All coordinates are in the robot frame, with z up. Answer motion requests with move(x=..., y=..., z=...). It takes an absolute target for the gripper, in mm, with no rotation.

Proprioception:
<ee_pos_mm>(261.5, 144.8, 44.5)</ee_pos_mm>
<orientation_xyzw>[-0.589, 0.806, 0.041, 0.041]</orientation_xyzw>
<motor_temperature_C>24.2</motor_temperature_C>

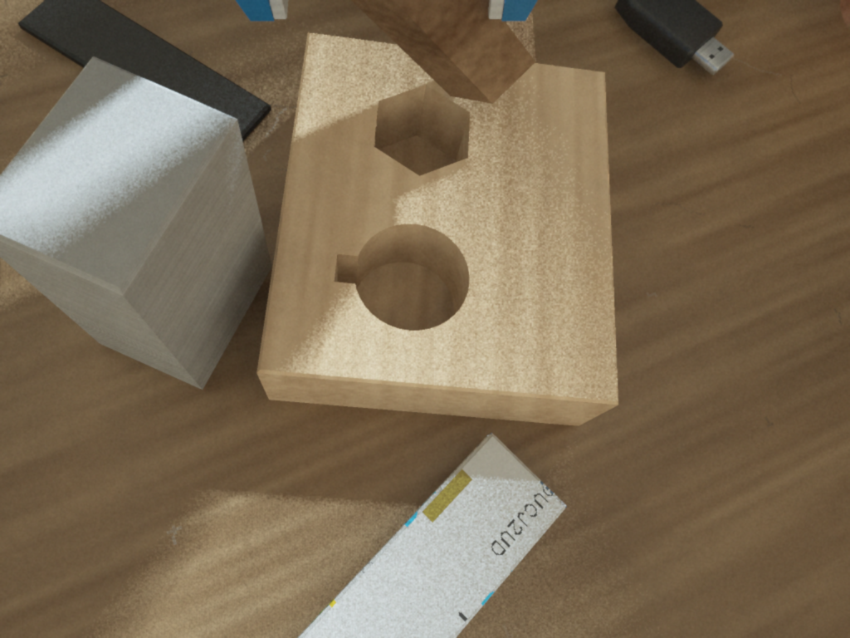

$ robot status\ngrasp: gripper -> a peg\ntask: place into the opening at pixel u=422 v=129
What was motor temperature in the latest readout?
24.2 C
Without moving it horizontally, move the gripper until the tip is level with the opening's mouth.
move(x=261.5, y=144.8, z=34.8)
